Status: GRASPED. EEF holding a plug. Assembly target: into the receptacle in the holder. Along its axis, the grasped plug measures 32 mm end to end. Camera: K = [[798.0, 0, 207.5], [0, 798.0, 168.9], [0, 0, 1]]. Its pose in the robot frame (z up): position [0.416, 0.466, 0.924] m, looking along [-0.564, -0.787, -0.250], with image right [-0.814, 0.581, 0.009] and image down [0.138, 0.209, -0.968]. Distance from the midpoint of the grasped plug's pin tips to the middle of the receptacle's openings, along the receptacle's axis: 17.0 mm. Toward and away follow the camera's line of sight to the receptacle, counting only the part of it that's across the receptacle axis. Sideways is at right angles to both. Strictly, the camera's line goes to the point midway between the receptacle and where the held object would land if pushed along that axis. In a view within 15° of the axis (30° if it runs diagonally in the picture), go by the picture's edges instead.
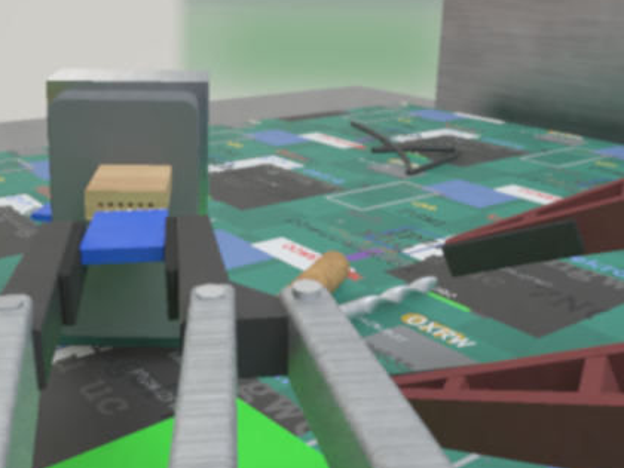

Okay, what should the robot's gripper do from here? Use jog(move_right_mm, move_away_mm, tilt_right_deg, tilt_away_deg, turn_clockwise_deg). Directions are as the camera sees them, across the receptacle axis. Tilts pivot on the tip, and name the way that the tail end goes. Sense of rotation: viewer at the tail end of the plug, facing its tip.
jog(-2.5, 5.1, -1, 2, 3)
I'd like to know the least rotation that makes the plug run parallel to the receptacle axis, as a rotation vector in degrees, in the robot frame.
[-2, 1, -2]
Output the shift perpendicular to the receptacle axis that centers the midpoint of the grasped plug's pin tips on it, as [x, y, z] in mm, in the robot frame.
[3.2, -2.4, -3.9]
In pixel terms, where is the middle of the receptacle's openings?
[125, 205]
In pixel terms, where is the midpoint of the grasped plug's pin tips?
[134, 210]
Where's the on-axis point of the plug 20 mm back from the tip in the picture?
[127, 236]
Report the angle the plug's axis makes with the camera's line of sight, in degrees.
16
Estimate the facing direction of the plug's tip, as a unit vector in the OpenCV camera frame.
[-0.02, -0.22, 0.98]
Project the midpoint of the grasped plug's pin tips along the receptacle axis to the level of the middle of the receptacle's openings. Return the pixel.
[140, 190]
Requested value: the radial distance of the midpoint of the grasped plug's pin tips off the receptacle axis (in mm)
6
